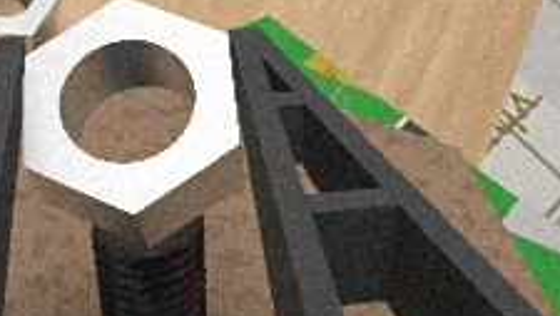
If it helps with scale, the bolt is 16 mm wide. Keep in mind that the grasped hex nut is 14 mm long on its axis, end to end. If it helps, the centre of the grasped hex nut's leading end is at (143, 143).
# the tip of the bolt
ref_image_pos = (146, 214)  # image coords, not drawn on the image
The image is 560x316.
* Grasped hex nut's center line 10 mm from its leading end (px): (131, 112)
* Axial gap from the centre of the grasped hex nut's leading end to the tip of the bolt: 13 mm
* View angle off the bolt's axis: 46 degrees
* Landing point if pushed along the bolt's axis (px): (148, 214)
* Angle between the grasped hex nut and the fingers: 56 degrees
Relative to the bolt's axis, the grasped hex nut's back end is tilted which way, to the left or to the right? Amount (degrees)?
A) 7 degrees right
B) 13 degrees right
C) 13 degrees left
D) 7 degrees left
D
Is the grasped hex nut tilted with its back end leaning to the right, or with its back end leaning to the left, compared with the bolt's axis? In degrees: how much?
Left, 7 degrees
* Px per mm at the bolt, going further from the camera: 4.9
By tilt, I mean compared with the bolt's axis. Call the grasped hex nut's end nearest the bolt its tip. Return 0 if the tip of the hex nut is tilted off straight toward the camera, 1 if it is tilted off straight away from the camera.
1
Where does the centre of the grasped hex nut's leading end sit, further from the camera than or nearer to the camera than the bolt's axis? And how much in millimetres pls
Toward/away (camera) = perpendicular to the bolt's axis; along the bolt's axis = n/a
0 mm
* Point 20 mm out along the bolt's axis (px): (138, 102)
